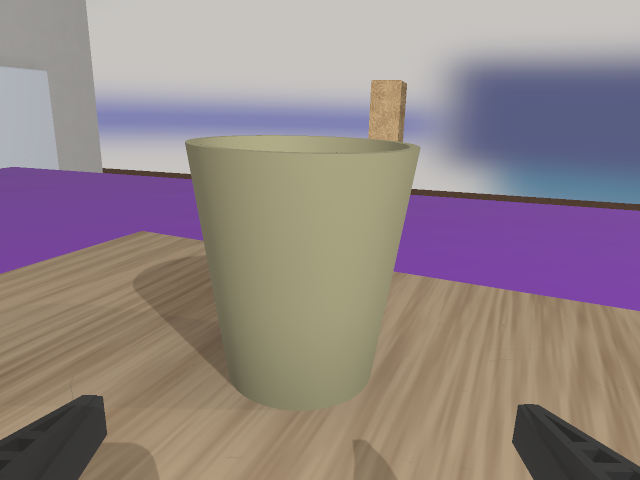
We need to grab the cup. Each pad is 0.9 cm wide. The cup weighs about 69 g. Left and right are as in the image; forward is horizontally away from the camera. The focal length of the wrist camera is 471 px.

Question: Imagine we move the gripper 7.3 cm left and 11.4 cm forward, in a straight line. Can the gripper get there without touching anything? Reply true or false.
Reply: false

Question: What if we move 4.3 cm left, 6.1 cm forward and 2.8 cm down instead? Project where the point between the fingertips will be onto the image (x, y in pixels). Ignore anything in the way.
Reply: (186, 372)

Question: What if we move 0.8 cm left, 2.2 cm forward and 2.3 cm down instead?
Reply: (279, 438)

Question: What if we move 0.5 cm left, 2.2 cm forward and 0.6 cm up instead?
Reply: (293, 337)

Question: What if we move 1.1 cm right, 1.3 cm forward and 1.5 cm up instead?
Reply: (363, 322)

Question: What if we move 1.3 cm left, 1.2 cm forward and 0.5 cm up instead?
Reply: (252, 365)
